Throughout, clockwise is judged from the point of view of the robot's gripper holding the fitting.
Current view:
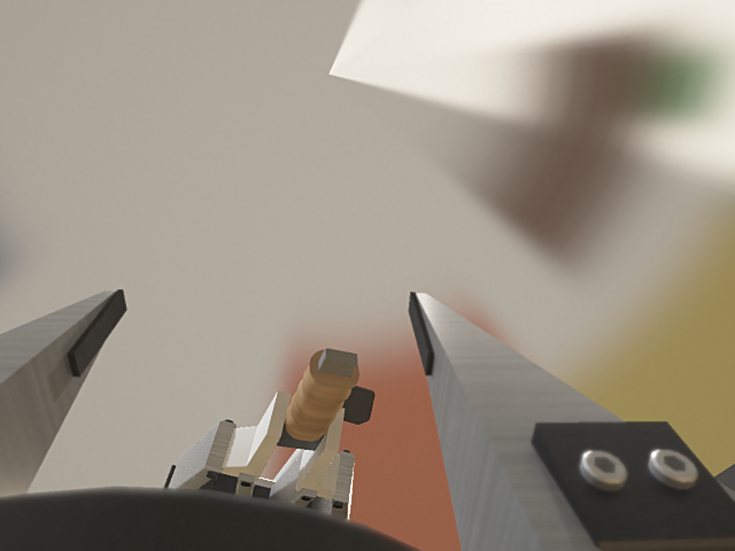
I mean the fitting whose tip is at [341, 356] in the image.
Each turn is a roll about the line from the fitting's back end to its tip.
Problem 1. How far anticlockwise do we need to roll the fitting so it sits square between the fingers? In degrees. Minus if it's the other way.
7
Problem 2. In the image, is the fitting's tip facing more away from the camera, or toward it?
Toward
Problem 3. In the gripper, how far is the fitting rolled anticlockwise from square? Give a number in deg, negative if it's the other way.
-7
